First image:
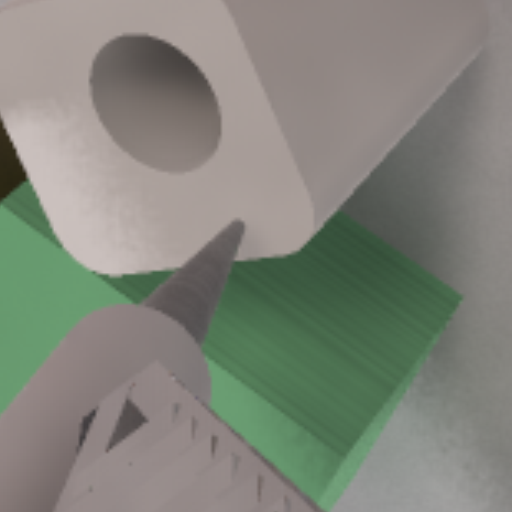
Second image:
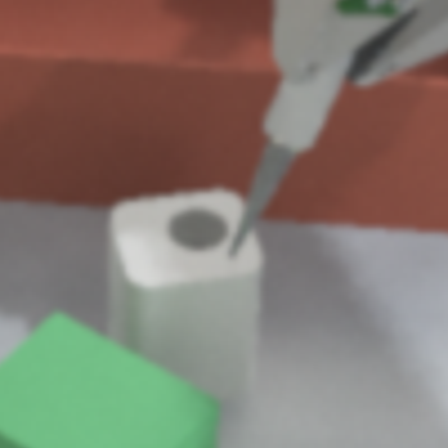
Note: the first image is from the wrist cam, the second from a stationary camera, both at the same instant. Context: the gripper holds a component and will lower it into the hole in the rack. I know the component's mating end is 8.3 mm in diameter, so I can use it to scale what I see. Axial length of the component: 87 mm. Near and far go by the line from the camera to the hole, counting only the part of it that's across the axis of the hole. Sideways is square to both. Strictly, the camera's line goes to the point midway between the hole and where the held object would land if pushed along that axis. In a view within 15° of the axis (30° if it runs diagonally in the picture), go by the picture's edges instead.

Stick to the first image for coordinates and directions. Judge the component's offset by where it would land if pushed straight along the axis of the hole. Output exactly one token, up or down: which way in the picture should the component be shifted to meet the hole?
up
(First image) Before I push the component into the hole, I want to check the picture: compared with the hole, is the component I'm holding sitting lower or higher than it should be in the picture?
lower
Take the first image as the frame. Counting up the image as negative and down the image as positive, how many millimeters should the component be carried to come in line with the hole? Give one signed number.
-15 mm
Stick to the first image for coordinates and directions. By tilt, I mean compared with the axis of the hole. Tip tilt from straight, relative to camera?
22.6° away from the camera.
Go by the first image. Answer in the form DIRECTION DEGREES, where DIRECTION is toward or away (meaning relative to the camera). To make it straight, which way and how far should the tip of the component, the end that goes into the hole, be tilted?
toward 22.6
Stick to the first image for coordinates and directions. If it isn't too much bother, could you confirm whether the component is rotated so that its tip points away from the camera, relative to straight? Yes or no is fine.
Yes
